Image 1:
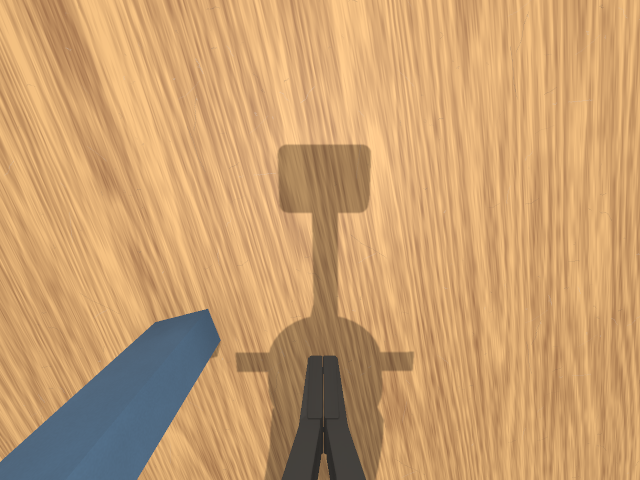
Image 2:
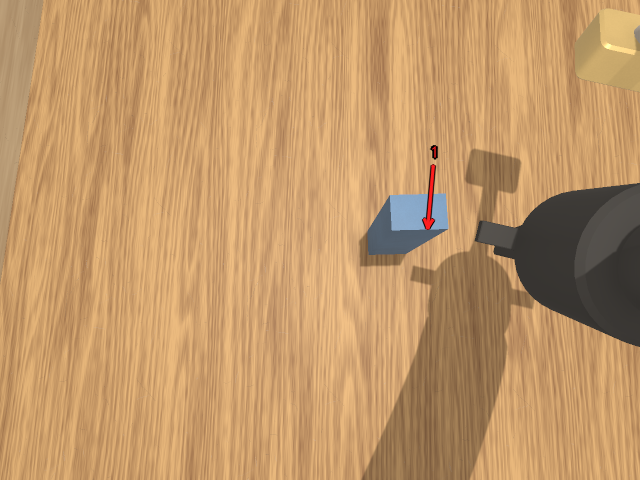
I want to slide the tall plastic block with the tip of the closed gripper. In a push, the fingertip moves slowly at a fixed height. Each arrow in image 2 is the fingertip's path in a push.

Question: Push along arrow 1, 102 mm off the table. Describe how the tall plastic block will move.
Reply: It starts to tip over.
